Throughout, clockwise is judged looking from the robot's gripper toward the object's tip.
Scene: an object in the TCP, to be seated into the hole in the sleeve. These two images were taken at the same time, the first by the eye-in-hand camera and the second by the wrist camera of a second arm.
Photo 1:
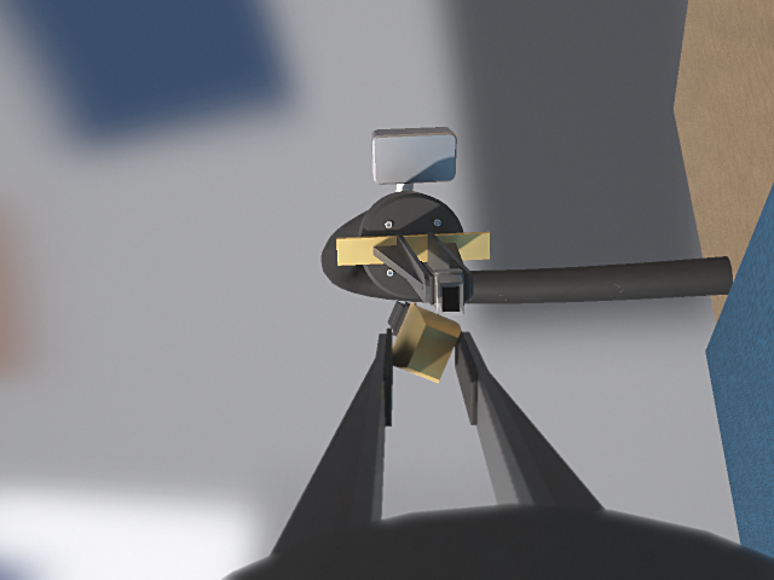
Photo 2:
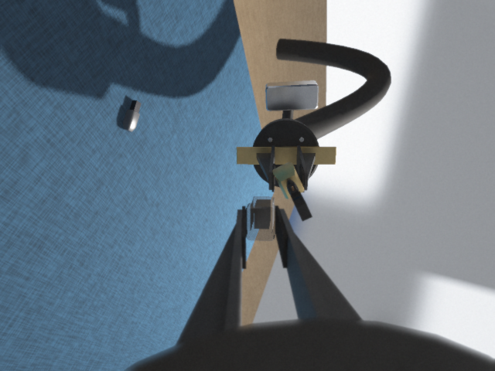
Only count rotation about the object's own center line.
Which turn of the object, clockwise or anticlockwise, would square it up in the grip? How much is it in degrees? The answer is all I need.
Anticlockwise, 25°
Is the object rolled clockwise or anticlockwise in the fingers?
Clockwise
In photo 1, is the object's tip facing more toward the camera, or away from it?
Away
